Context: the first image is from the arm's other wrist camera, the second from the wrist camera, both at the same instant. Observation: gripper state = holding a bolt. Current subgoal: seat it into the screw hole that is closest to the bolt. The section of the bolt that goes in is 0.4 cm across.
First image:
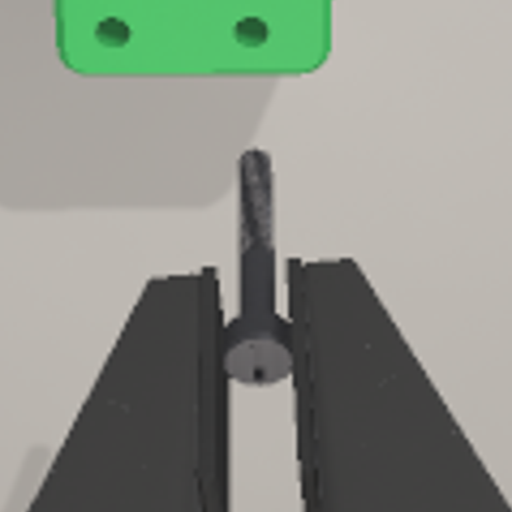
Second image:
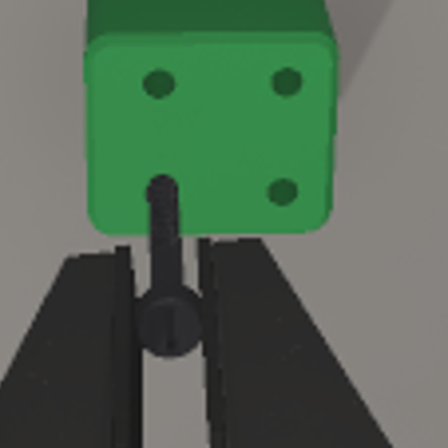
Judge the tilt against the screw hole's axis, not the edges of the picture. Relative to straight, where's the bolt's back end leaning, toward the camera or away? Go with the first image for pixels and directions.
It's leaning away from the camera.
